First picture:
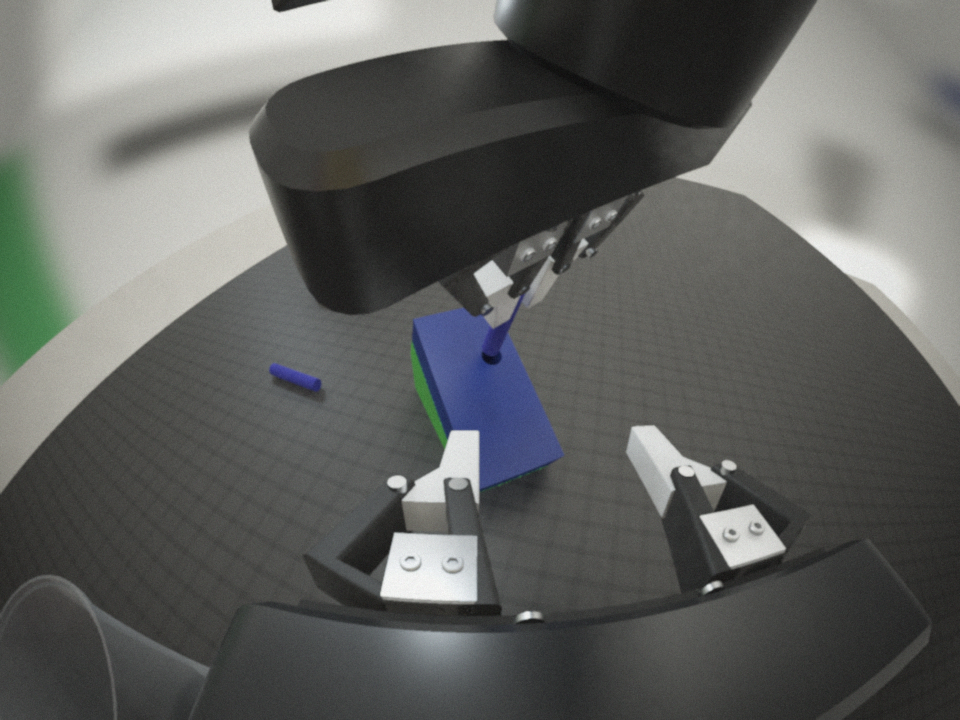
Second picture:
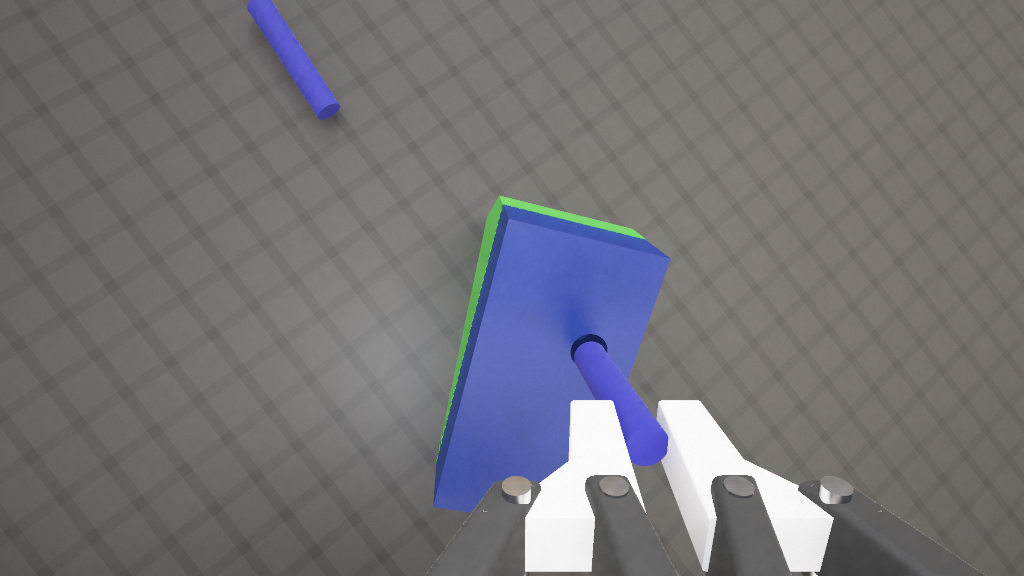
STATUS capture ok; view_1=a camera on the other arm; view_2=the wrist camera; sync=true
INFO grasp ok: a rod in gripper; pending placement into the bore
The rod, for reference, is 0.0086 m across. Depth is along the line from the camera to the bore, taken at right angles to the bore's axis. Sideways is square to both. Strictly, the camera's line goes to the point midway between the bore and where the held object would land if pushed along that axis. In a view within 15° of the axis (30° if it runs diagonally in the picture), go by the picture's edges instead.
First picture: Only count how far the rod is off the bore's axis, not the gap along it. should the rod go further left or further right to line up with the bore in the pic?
further right
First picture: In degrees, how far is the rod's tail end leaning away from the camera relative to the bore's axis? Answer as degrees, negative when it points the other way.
3.0
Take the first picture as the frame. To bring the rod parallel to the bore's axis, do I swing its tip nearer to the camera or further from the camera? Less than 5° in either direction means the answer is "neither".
neither
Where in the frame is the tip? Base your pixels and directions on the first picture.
[490, 348]
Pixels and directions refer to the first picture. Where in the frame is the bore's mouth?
[491, 355]
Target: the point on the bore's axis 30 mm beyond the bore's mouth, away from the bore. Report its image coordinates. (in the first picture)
[506, 323]
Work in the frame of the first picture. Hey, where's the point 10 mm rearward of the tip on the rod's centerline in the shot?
[495, 336]
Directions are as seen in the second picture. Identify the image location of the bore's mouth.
[589, 351]
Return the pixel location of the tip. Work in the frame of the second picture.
[589, 356]
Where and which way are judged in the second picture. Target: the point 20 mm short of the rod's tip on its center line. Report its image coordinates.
[611, 390]
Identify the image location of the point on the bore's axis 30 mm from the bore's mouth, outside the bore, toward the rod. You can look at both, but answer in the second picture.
[616, 406]
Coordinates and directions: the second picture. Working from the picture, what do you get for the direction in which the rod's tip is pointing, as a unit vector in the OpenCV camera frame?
[-0.12, -0.27, 0.95]
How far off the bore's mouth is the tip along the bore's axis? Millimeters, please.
7 mm
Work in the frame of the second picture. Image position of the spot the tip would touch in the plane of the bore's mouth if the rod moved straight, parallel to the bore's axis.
[584, 346]
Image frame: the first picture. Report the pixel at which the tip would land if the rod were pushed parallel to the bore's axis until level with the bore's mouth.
[488, 354]
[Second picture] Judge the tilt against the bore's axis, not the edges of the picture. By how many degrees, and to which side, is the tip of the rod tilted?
2.9° to the left
